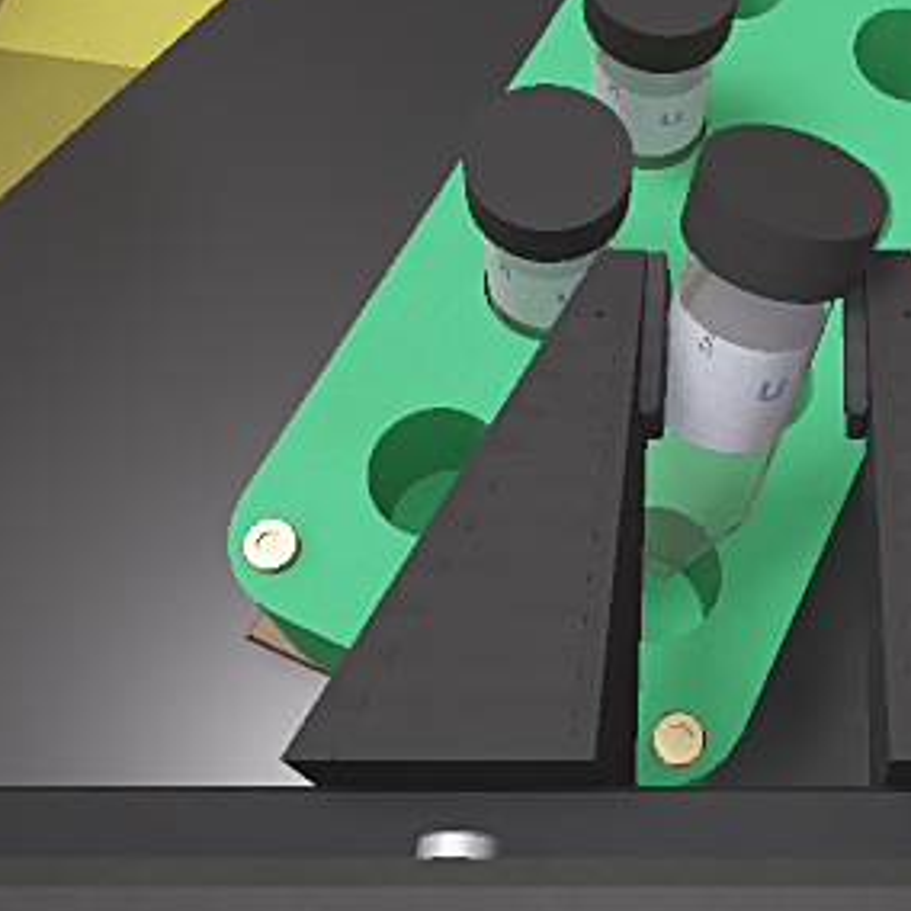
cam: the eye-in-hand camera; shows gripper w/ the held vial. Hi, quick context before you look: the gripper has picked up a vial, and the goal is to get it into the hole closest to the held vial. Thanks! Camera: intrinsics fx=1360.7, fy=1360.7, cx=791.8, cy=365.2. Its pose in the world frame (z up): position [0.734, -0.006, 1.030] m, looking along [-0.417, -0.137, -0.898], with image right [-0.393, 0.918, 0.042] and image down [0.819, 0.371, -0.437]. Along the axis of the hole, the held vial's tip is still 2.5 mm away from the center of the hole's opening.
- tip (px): (659, 566)
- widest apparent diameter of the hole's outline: 139 px
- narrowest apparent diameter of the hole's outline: 135 px
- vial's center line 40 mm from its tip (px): (768, 255)
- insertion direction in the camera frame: [-0.16, 0.39, 0.91]
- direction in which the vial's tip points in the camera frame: [-0.29, 0.74, 0.61]
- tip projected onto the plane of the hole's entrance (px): (657, 572)
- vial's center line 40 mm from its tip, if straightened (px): (696, 431)
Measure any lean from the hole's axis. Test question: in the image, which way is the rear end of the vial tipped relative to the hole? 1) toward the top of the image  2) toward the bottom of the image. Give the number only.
1
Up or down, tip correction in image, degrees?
Up 26°
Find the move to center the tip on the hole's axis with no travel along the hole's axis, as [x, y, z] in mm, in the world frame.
[0.2, -0.4, 0.0]
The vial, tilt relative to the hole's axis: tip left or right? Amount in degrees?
left, 9°
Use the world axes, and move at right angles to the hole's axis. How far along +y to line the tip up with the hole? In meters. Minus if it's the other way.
-0.0004
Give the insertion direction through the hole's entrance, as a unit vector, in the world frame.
[0.00, -0.13, -0.99]
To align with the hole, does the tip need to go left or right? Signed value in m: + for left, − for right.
0.0004
